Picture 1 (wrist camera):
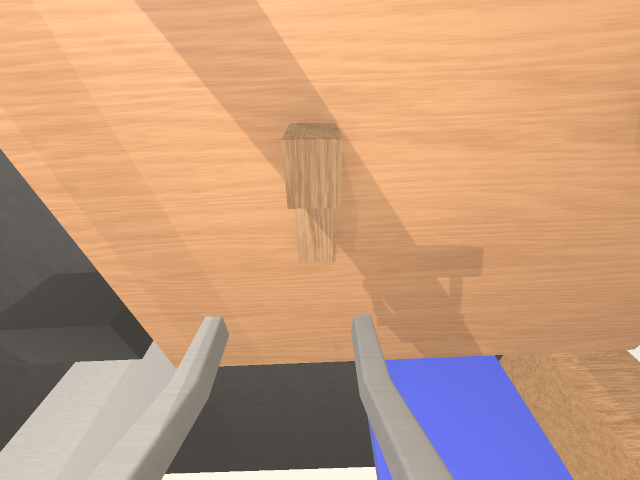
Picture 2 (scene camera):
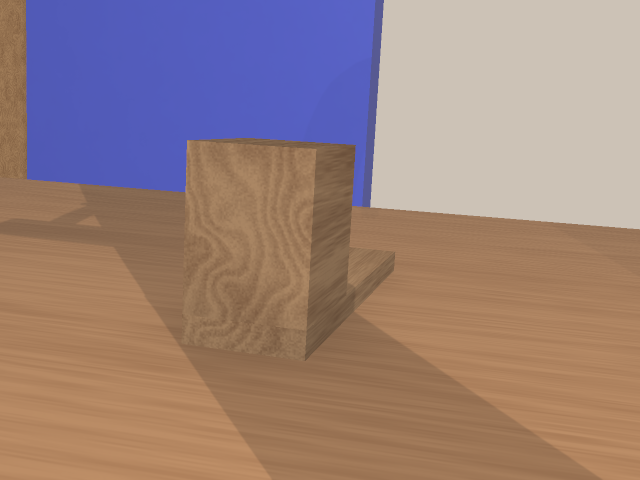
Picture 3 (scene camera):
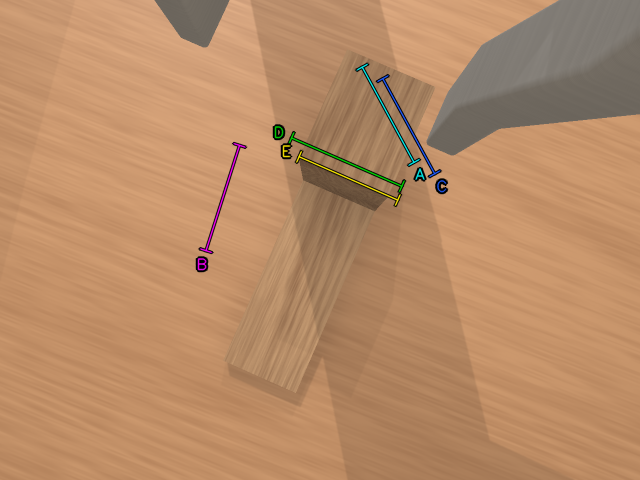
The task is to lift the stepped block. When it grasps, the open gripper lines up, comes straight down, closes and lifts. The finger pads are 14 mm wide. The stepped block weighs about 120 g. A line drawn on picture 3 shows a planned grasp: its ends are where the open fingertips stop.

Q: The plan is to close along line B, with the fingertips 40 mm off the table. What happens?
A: The fingers miss it, and close on air.
